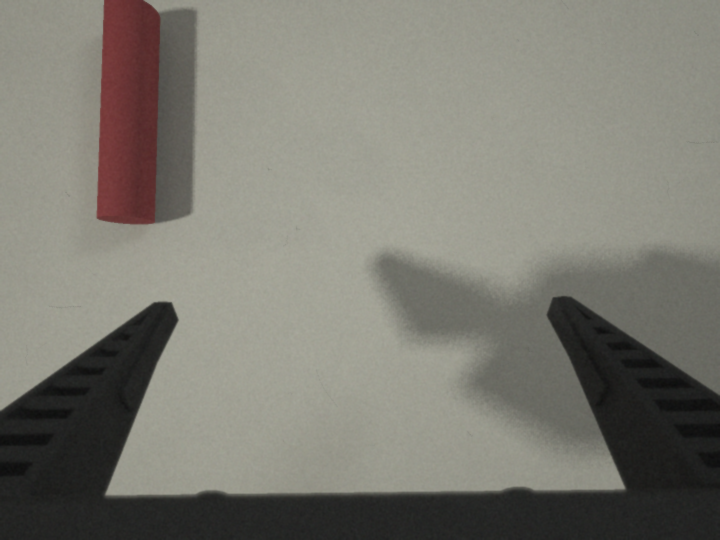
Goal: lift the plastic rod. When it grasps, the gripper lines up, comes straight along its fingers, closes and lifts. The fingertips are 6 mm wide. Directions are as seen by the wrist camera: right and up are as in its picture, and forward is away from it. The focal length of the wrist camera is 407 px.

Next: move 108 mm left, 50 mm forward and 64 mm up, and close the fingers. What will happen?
It's held firmly, and lifts cleanly.
